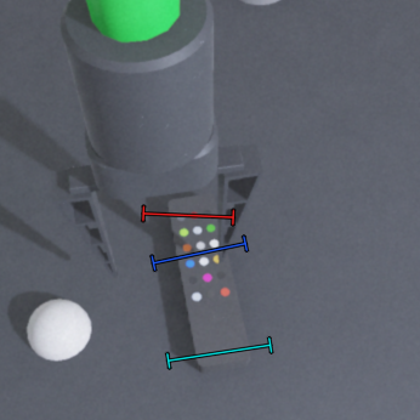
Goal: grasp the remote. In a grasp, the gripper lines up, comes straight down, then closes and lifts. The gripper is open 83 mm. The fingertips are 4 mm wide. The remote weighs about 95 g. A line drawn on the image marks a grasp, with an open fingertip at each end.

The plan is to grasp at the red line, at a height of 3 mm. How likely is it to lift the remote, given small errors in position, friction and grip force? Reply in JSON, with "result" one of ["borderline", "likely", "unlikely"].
{"result": "likely"}
